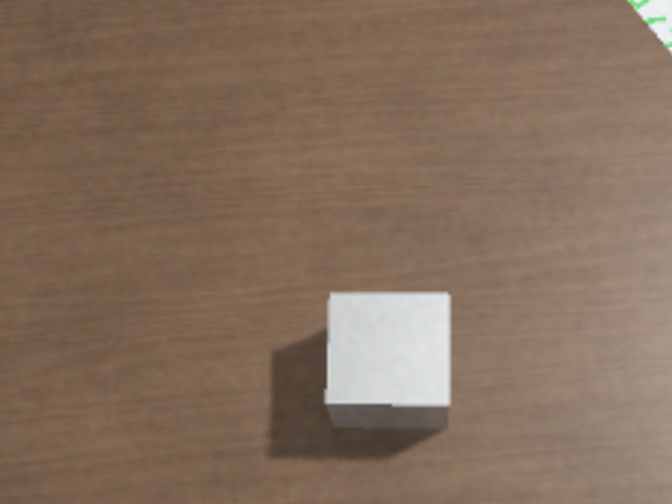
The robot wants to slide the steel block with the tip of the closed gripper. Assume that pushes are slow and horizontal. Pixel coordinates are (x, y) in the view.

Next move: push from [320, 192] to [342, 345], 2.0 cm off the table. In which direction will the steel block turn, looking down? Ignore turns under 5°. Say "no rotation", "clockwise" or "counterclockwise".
counterclockwise
